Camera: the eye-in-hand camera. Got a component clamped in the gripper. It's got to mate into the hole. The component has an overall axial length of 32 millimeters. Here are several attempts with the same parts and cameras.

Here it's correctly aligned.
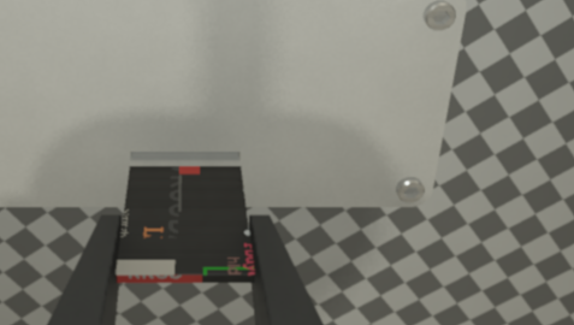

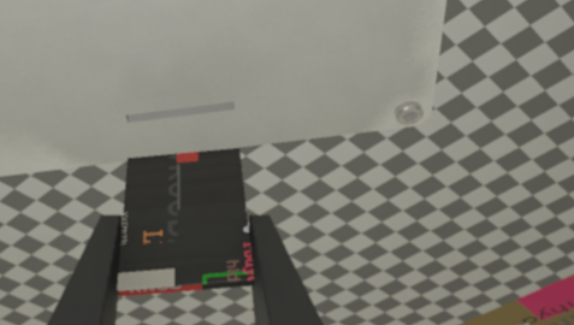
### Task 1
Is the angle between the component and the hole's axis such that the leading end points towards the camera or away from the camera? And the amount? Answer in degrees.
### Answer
away, 3°
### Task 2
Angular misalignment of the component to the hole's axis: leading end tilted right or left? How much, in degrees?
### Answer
right, 1°
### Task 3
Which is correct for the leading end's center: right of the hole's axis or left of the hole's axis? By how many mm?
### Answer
right, 0.4 mm
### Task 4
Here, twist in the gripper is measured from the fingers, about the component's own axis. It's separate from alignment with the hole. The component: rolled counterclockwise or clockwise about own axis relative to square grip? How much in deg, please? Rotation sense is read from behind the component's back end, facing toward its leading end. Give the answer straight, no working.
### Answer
counterclockwise, 7°
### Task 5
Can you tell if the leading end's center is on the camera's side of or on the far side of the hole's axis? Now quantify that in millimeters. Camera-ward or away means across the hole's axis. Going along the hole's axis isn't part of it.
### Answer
far side, 2.0 mm
